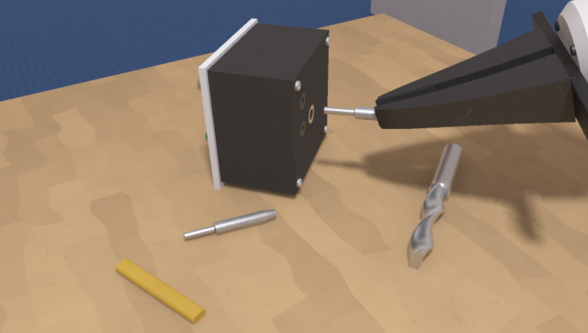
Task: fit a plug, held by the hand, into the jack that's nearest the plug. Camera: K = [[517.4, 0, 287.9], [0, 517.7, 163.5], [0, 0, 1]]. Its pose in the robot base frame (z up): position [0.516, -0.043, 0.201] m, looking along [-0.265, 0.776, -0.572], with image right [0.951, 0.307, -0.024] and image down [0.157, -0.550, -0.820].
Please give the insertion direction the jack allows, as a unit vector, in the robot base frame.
[-1.00, 0.00, 0.00]
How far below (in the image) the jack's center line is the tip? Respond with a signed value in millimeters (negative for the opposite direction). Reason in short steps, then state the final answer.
Tip at (323, 109), jack at (302, 101)
Gap along the axis ≈ 12.5 mm
Pushed straight in, it lands at (302, 107)
Its miss has a component of 5.6 px down in the image
Scale that way ≈ 1.75 px/mm
Offset = 5.6 / 1.75 = 3.2 mm
Answer: +3.2
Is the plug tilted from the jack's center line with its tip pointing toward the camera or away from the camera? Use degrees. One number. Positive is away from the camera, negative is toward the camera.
-5
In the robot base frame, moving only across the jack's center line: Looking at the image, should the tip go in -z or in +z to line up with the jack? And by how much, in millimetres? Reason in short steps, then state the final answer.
Move down in the image ≈ -3.2 mm, along [0.00, -0.49, -0.87]
Move away from the camera ≈ -2.0 mm, along [0.00, 0.87, -0.49]
z: -3.2 × -0.87 + -2.0 × -0.49 = 3.8 mm
Answer: 3.8 mm +z
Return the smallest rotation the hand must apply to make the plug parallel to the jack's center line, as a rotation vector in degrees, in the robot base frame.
[0, 0, -6]
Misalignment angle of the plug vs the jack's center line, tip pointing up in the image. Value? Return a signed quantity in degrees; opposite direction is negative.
-3
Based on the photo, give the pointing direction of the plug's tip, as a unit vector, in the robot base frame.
[-1.00, -0.10, 0.00]
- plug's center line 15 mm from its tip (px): (350, 112)
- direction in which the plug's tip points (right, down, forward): [-0.98, -0.10, 0.19]
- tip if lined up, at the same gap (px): (323, 104)
